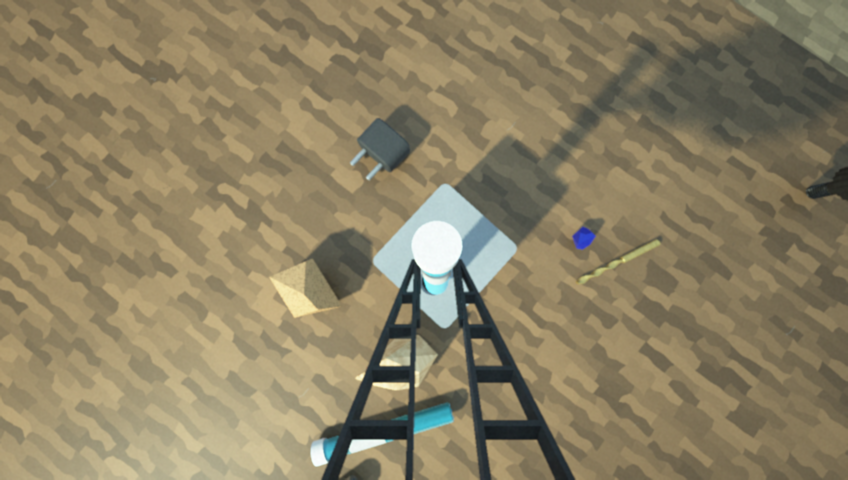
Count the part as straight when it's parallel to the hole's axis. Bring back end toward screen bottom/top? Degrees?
Toward screen bottom, 8°
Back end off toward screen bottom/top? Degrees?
Toward screen top, 8°
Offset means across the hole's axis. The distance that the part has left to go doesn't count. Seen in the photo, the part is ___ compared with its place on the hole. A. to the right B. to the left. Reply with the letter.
A
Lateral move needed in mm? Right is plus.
-2.4 mm
